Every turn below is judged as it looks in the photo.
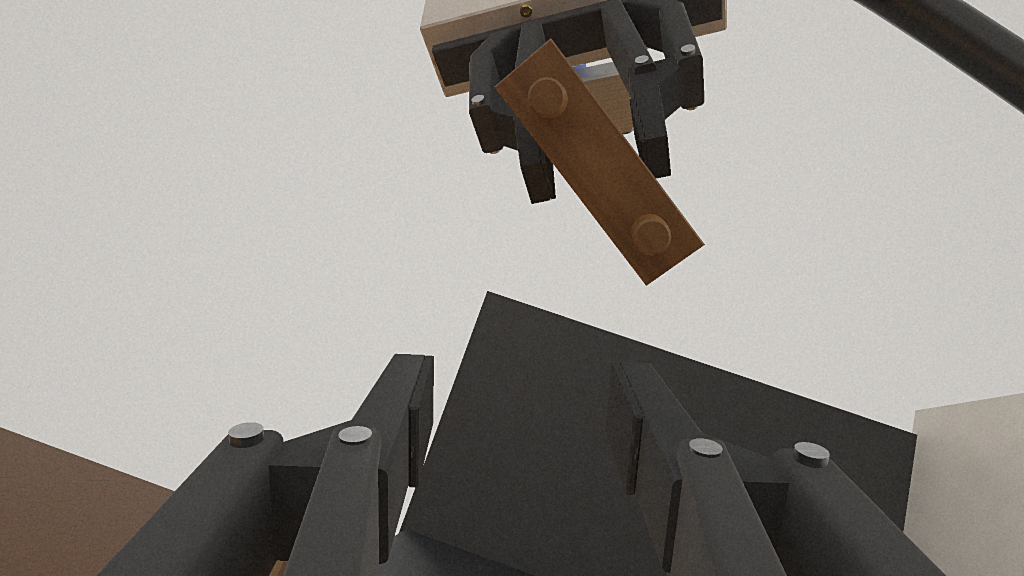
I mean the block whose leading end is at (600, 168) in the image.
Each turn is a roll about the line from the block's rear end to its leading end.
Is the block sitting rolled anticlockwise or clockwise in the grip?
anticlockwise

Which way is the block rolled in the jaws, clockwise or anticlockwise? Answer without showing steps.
anticlockwise
